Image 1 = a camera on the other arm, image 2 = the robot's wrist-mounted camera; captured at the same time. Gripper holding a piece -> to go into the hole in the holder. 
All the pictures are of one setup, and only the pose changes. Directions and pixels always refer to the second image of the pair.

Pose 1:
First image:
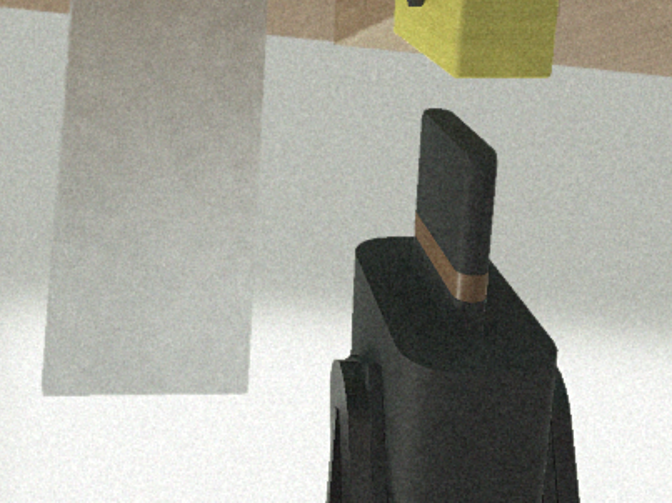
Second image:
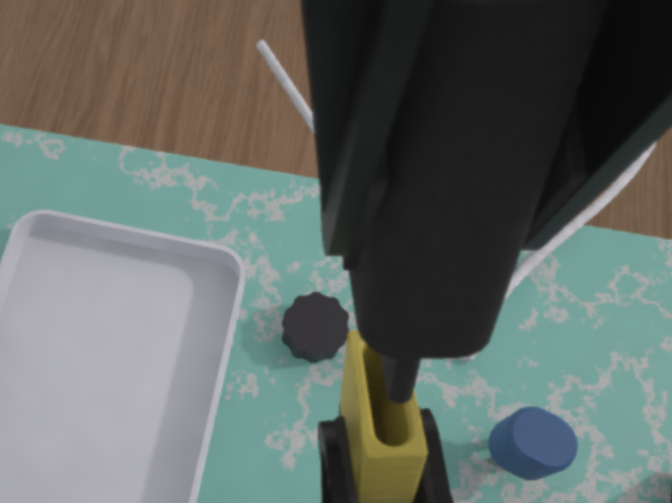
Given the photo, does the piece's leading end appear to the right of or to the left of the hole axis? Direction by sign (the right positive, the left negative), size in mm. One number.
0
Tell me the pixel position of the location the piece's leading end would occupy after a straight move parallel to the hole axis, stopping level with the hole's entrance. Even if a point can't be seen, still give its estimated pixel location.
[385, 388]
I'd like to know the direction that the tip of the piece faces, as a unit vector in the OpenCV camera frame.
[0.02, 0.65, 0.76]

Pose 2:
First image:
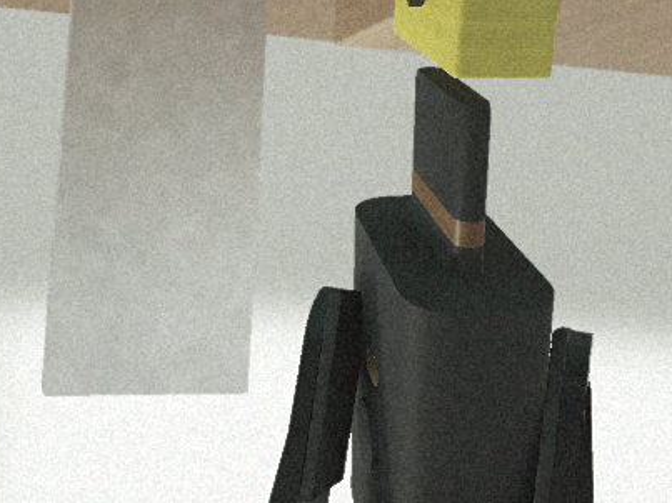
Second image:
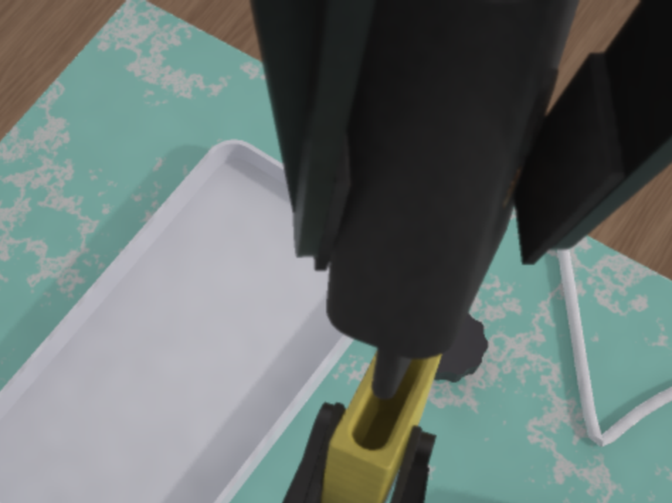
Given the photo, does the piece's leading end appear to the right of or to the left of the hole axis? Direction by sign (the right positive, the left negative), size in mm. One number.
+1
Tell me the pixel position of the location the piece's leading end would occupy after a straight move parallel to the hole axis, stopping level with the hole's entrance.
[397, 371]
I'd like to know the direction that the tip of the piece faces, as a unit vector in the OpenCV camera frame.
[0.02, 0.65, 0.76]

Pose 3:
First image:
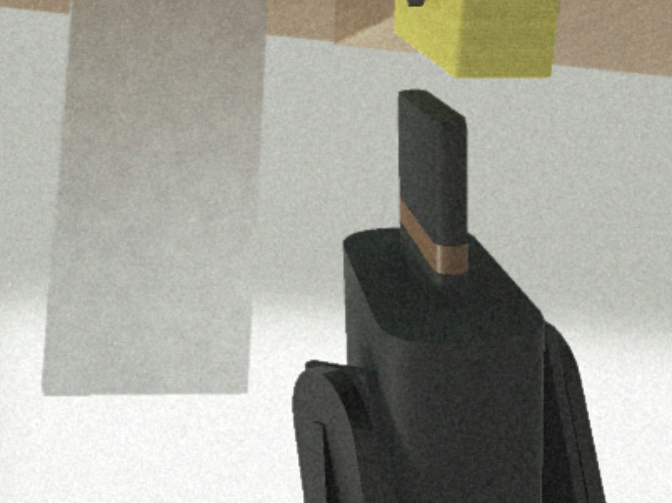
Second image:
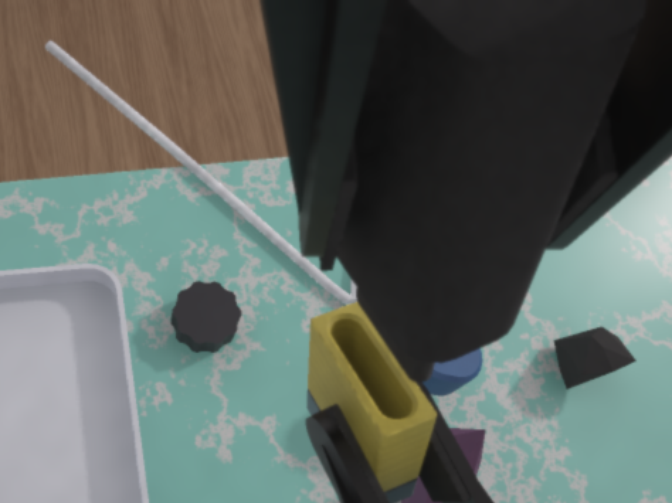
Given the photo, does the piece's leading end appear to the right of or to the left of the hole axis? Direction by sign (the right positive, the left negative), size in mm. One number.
+4
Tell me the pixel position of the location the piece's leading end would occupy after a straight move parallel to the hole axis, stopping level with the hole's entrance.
[387, 356]
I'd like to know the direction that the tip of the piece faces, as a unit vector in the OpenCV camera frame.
[0.07, 0.54, 0.84]

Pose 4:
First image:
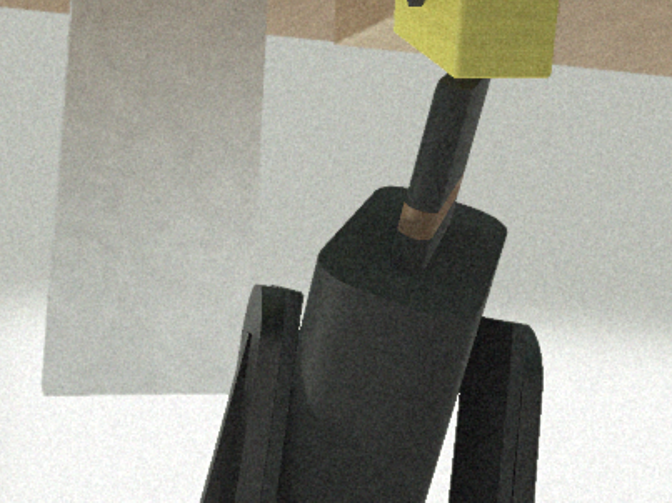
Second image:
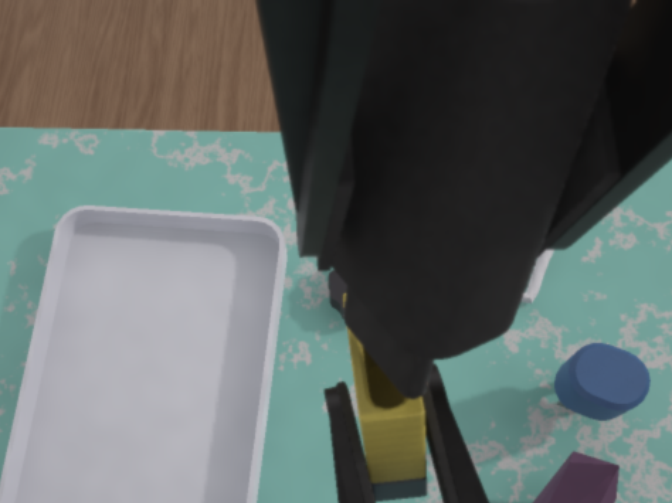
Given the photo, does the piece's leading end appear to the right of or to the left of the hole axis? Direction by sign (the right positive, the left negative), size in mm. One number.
0
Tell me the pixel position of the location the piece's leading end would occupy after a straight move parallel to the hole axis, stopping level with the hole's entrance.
[383, 361]
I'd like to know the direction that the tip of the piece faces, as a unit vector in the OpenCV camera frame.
[0.02, 0.65, 0.76]
